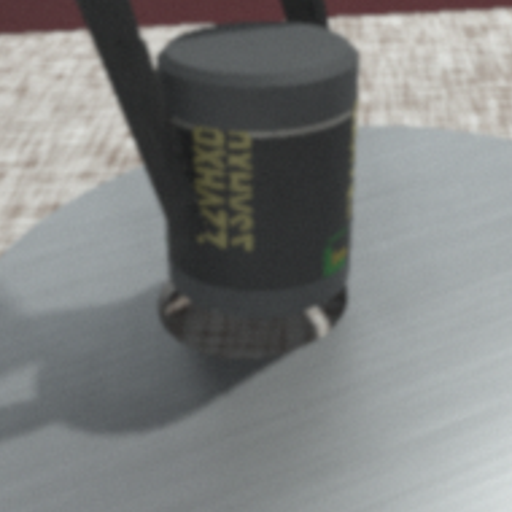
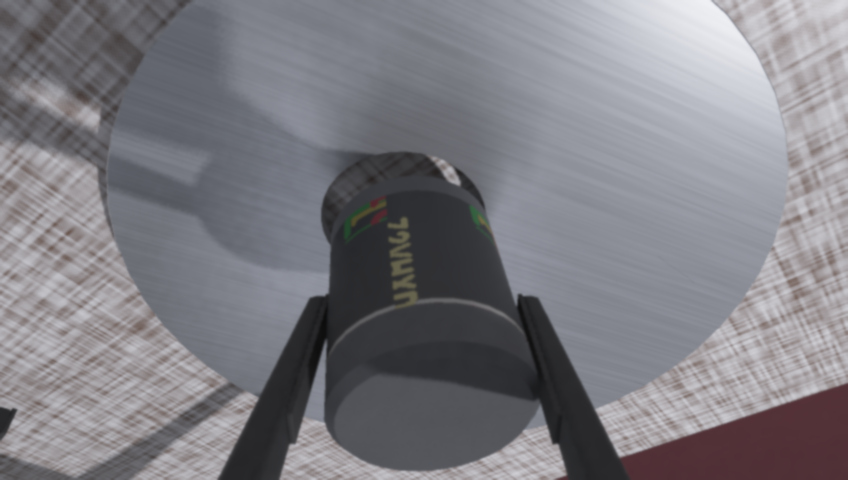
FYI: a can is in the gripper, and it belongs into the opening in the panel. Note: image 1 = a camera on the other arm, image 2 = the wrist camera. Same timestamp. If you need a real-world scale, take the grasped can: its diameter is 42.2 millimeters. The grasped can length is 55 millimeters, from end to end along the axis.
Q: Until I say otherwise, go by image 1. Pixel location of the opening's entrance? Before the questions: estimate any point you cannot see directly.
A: (252, 296)
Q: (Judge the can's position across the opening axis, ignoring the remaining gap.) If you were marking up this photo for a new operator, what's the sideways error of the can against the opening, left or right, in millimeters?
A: Right, 2.0 mm
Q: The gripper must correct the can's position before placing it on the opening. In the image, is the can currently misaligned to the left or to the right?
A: To the right
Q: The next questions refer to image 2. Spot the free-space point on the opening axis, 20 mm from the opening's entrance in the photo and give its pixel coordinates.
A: (401, 273)
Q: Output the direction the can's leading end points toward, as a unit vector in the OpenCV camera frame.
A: [-0.10, -0.64, 0.76]
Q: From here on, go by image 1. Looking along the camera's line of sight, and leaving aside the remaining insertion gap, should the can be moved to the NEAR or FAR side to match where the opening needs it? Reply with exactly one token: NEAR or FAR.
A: NEAR
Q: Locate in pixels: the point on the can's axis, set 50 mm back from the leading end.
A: (257, 68)
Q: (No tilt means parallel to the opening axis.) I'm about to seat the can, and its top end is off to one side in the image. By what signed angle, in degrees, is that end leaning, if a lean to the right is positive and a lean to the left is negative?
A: 4°
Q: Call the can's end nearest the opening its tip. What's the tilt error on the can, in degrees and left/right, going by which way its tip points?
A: 4° left
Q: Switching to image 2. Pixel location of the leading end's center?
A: (410, 238)
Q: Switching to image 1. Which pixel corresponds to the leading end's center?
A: (258, 274)
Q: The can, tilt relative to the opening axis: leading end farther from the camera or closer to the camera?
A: Closer
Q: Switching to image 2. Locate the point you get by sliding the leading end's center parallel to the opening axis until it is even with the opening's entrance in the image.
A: (411, 225)
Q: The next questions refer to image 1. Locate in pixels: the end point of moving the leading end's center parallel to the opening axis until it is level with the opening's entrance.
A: (260, 293)
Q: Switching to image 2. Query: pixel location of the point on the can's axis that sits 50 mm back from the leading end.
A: (432, 399)
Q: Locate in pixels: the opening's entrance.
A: (403, 223)
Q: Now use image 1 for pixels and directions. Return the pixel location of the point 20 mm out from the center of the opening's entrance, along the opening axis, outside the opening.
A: (245, 225)
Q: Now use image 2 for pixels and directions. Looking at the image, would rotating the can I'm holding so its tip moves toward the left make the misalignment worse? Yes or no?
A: Yes
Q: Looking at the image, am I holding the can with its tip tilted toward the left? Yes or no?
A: Yes
